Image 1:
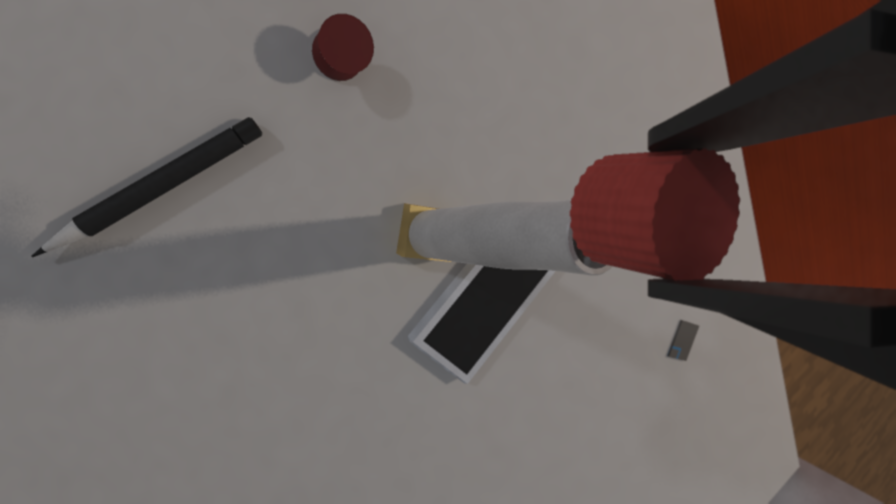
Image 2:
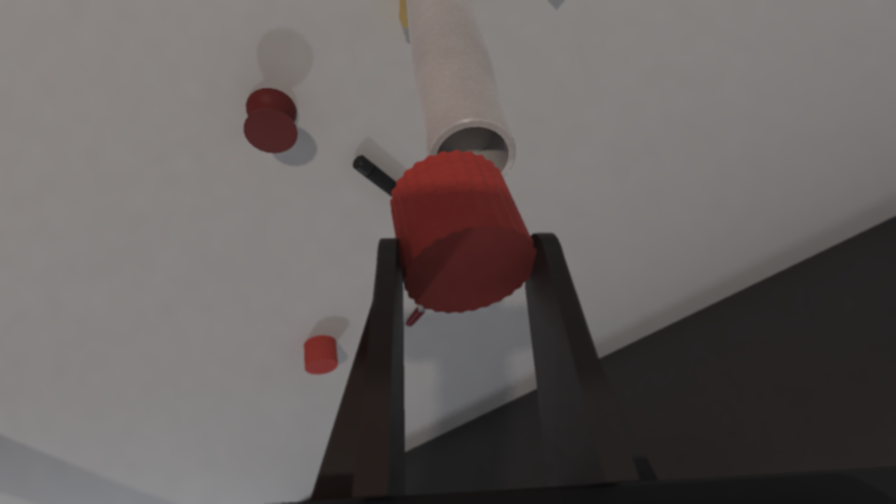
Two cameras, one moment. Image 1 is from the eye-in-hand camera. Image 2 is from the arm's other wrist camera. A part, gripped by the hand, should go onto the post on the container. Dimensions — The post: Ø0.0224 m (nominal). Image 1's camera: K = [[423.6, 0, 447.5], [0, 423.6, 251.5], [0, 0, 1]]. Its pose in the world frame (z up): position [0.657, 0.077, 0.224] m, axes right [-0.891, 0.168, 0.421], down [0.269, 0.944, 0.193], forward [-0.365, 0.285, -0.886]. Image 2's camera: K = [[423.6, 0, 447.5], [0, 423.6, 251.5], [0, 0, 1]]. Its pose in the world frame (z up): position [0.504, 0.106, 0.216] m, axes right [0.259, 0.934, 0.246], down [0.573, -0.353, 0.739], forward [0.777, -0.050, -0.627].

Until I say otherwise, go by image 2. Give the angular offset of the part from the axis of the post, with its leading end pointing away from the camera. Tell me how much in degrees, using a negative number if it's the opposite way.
-1.3
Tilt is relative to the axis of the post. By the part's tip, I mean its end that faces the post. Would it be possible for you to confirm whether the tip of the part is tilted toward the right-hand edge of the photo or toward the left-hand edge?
It is tilted toward the left-hand edge.
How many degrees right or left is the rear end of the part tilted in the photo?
6.1° right.
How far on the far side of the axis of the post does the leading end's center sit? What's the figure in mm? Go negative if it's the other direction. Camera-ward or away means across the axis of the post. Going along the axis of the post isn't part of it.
3.4
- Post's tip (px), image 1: (597, 236)
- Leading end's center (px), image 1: (611, 210)
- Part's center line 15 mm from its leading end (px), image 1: (662, 214)
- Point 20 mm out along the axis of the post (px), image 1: (659, 237)
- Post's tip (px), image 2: (472, 159)
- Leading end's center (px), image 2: (448, 199)
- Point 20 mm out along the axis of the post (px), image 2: (484, 214)
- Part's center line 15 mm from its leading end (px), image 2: (462, 244)
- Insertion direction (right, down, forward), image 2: [-0.10, -0.75, 0.66]
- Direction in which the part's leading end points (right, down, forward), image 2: [-0.21, -0.74, 0.64]
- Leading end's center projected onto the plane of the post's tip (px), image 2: (444, 175)
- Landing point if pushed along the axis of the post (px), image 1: (585, 211)
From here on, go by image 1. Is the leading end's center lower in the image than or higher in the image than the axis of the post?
Higher
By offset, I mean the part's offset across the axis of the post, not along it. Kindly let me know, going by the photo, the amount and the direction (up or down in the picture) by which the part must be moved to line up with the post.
Down, 7.1 mm
